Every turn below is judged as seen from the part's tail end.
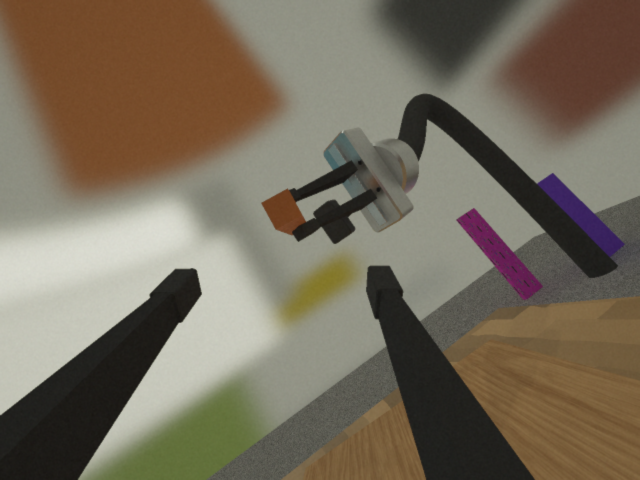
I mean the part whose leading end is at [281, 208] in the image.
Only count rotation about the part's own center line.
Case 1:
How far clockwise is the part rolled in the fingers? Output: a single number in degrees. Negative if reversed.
-5
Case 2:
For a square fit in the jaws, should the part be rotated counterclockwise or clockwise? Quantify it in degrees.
clockwise, 5 degrees
